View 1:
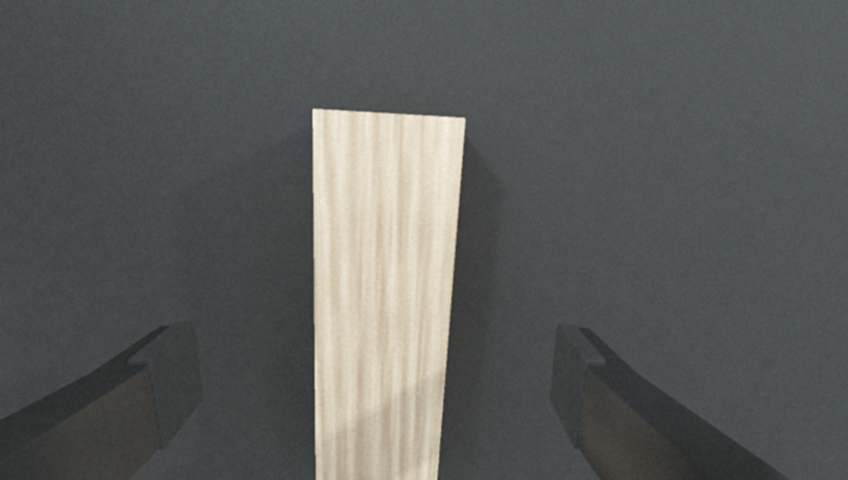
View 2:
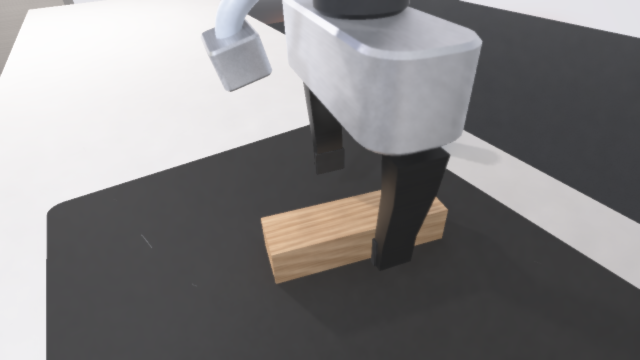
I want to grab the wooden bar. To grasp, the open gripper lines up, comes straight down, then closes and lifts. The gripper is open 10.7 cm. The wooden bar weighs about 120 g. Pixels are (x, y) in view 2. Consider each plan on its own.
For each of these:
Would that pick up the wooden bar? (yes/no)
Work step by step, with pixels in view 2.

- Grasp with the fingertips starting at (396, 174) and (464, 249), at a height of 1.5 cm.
Way in: clear.
The fingers overlap it by 1.7 cm from their tips.
Width at the pads: 4.1 cm
Once gripped, the pads press on it head-on.
Weight: about 120 g
Center of mass: (354, 228), 6.8 cm horizontally from the middle of where it's gripped
The pads can hold that.
Answer: yes

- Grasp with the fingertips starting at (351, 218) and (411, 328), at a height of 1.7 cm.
Way in: a finger hits the wooden bar at (334, 205).
Answer: no

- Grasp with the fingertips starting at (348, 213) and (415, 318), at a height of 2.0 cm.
Way in: a finger hits the wooden bar at (332, 203).
Answer: no

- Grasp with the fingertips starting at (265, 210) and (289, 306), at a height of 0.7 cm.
Way in: clear.
The fingers overlap it by 2.5 cm from their tips.
Width at the pads: 4.1 cm
Once gripped, the pads press on it head-on.
Weight: about 120 g
Center of mass: (354, 228), 6.7 cm horizontally from the middle of where it's gripped
The pads can hold that.
Answer: yes

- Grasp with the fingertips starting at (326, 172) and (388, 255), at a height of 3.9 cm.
Way in: clear.
Between the pads: nothing. They close 0.7 cm short of it.
Answer: no
